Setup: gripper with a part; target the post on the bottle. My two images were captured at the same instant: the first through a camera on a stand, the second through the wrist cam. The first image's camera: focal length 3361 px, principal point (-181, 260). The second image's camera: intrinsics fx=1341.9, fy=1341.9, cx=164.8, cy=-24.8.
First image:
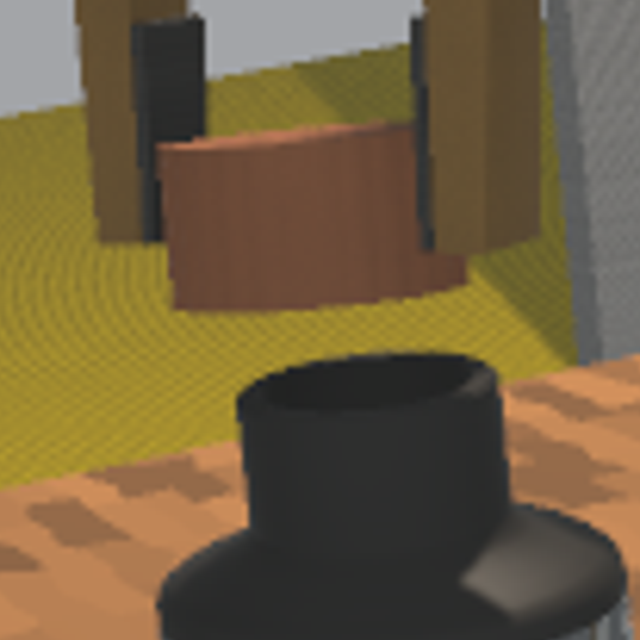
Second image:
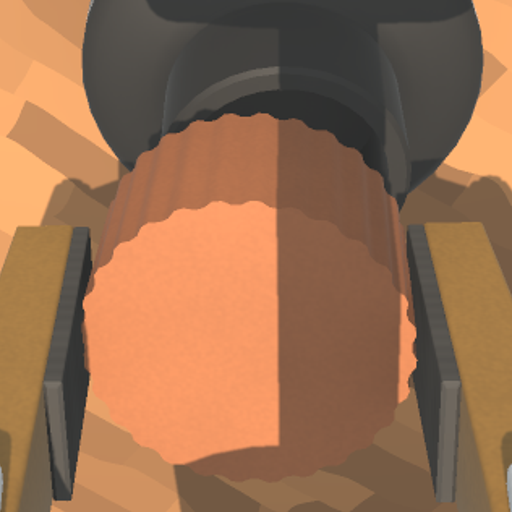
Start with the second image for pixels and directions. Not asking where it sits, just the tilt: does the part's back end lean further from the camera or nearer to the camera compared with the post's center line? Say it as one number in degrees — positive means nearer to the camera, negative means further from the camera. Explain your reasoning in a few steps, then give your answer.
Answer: Leading end at (253, 247)
20 mm back along its center line: (247, 332)
If it were straight, that would be at (254, 347)
The difference has a component of 13.9 px nearer to the camera
At about 5.89 px/mm, that's 13.9 / 5.89 = 2.4 mm
Its back end leans asin(2.4 / 20) = 7° that way, so its leading end points further from the camera
=> 7

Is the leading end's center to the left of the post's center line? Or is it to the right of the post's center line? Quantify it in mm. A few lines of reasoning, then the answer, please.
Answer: Leading end at (253, 247), post at (284, 176)
Gap along the axis ≈ 13.6 mm
Pushed straight on, it lands at (253, 189)
Its miss has a component of 30.6 px to the left
Scale that way ≈ 6.66 px/mm
Offset = 30.6 / 6.66 = 4.6 mm
=> left, 4.6 mm

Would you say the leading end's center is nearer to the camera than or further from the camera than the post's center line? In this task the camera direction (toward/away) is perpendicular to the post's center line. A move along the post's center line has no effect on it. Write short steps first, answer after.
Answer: The second image: leading end at (253, 247), post at (284, 176)
The first image: leading end at (320, 294), post at (366, 382)
Let g be the gap along the axis, d the offset away from the second image's camera, and s the offset to the right in the second image
s ≈ -4.6 mm
In the second image it looks 9.8 mm out along the axis: 0.59 g + 0.8 d + 0.02 s = 9.8
In the first image it looks 13.2 mm out along the axis: 0.97 g - 0.21 d - 0.12 s = 13.2
Solving: g = 13.6 mm, d = 2.4 mm
=> further
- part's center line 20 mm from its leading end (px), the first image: (307, 156)
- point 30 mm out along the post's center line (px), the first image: (343, 180)
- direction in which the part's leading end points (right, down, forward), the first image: [0.10, 0.99, 0.07]
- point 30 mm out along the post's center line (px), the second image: (289, 314)
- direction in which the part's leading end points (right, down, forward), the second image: [0.11, -0.36, 0.93]
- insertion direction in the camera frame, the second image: [0.06, -0.47, 0.88]
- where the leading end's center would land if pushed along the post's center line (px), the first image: (330, 385)
